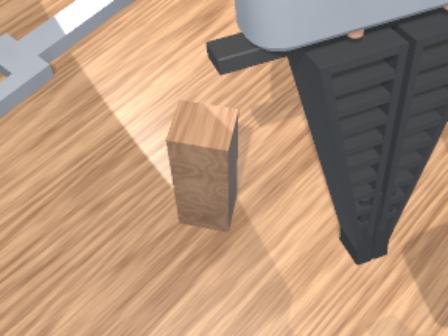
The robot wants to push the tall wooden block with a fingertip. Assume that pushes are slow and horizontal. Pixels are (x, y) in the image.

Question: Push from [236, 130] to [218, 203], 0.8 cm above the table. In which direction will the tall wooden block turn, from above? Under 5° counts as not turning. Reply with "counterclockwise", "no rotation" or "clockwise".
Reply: clockwise
